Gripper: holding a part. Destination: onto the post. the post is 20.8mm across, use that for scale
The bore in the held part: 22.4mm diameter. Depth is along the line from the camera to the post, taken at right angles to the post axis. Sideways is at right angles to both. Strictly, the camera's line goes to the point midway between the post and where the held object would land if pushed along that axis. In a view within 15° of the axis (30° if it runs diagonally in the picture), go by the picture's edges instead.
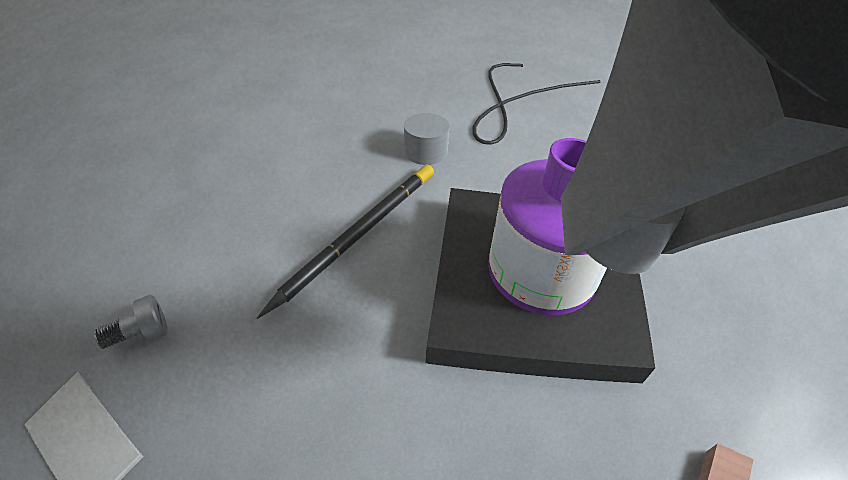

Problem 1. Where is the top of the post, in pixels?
[579, 154]
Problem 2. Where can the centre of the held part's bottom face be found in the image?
[617, 240]
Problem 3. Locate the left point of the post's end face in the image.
[552, 145]
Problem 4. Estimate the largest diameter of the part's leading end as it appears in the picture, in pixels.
88
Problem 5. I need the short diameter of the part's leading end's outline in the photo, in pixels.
56
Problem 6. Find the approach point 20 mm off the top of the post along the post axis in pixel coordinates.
[592, 105]
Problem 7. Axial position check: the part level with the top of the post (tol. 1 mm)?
yes
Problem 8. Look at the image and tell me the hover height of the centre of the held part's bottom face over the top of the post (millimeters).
1
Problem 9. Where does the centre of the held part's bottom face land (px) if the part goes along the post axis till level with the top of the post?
[616, 242]
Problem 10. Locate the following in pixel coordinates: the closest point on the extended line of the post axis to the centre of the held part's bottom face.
[579, 152]
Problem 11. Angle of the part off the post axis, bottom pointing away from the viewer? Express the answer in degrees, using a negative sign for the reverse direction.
-3
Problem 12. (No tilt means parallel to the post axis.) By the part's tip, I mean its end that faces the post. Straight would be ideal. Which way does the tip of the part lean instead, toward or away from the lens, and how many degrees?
Toward the lens, 3°
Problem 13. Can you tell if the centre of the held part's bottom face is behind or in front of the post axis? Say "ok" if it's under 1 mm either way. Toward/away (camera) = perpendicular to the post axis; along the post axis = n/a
in front
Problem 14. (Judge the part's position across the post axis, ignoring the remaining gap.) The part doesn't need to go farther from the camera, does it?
Yes, it does.
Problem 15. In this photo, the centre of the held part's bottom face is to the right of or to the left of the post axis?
right
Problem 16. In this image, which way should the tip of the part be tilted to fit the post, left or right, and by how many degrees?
Right, 2 degrees
